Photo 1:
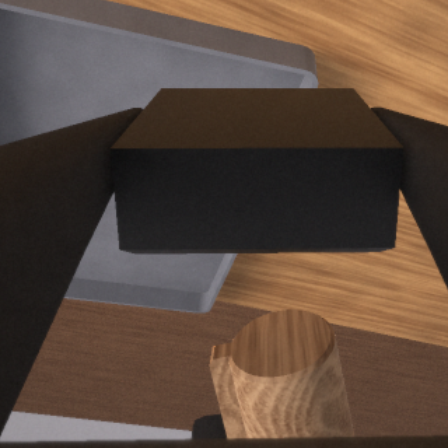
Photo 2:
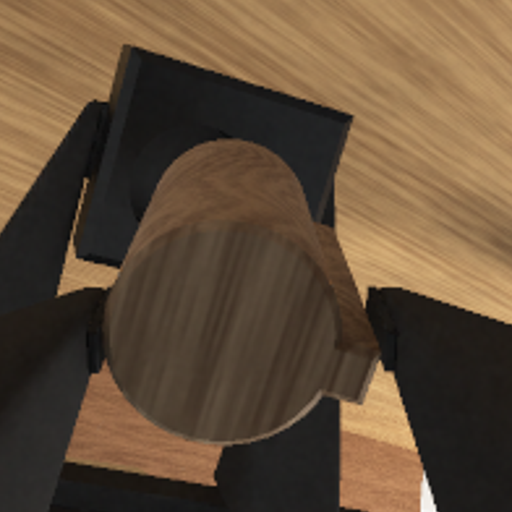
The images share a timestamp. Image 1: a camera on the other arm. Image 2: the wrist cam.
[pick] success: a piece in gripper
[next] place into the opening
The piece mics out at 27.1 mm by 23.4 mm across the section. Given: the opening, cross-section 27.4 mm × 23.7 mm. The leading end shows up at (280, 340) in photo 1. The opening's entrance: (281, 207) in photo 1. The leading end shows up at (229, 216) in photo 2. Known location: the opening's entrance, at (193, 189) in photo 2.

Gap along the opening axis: 31.8 mm
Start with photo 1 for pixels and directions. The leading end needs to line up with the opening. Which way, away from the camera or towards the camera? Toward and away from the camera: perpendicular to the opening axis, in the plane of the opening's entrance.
Towards
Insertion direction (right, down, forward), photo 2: [-0.25, -0.28, 0.93]
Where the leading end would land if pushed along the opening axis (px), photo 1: (282, 204)
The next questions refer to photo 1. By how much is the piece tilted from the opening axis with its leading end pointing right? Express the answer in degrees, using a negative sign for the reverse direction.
-12
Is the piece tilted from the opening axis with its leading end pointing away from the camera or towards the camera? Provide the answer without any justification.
Away
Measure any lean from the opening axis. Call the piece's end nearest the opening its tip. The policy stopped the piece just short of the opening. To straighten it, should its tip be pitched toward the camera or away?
Its tip should be pitched toward the camera.
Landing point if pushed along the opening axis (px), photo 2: (194, 182)
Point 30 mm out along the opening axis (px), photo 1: (279, 336)
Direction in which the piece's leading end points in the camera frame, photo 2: [-0.03, -0.32, 0.95]
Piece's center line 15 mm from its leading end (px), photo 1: (293, 400)
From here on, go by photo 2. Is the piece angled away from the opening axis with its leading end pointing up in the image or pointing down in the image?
Up
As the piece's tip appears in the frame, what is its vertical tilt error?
Tip tilted up
